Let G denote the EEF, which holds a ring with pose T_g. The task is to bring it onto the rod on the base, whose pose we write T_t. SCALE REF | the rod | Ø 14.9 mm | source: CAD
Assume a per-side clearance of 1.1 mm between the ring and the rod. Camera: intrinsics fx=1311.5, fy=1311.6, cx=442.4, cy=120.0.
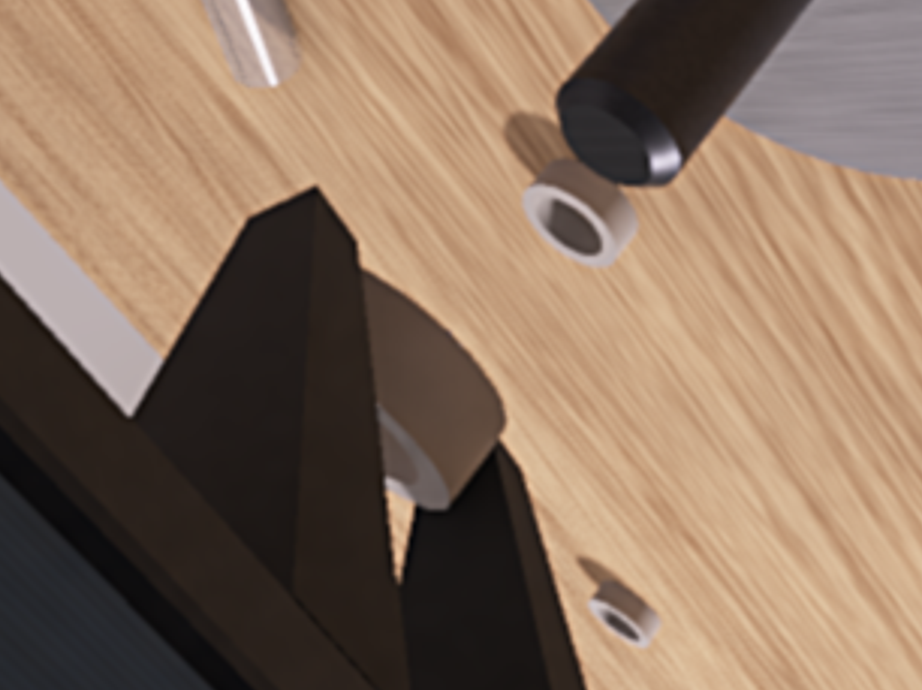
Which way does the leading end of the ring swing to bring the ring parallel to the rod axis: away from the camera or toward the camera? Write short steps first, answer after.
If it were straight, the ring would be seen about 71° from end-on
It's seen about 73° from end-on
Its tail end leans 73 - 71 = 2° away from the camera, so its leading end points toward the camera
=> Away

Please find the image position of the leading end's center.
(402, 344)

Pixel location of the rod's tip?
(605, 146)

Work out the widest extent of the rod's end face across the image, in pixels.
110 px

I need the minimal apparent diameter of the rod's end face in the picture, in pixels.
57 px

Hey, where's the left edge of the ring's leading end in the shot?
(302, 260)

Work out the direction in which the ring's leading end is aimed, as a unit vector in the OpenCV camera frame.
[0.60, -0.67, 0.43]

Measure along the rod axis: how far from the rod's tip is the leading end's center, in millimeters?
30.2 mm

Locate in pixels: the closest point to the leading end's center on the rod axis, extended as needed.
(423, 368)

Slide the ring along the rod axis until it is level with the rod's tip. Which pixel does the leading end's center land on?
(587, 124)

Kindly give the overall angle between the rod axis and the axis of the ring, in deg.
2 degrees
